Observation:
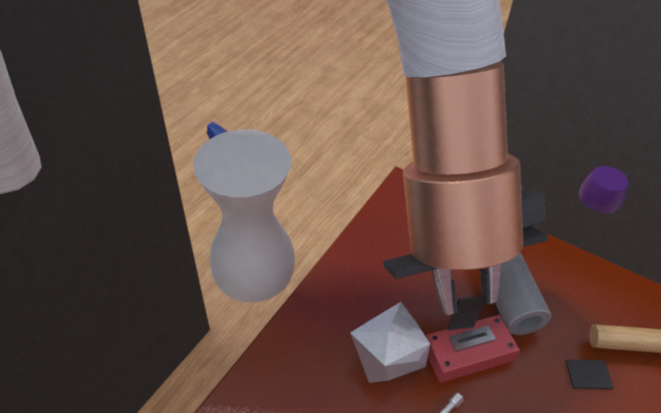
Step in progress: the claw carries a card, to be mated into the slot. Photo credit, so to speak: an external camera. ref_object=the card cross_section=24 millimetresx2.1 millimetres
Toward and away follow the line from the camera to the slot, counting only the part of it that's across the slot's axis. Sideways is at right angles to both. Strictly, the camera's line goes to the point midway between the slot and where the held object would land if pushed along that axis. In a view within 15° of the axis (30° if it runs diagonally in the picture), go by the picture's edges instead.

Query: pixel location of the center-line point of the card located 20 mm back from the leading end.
(467, 309)
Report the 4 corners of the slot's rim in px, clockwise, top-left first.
(457, 339), (485, 331), (487, 335), (459, 343)
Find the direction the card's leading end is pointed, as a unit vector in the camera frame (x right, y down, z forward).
[-0.18, 0.84, 0.52]
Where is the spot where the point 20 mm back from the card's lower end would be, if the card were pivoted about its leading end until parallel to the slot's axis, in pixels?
(465, 314)
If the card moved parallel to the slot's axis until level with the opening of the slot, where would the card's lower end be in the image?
(459, 330)
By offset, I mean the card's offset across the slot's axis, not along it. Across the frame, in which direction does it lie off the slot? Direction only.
left
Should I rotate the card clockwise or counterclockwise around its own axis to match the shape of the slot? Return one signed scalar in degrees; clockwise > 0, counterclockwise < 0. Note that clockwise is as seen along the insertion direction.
0
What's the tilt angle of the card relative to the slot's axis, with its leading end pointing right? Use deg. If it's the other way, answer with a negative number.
-1
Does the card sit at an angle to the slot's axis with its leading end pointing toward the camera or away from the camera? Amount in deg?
18° toward
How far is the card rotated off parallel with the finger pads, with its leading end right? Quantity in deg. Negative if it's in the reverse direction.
-13
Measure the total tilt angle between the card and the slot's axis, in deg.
18
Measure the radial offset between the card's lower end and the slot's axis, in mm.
11
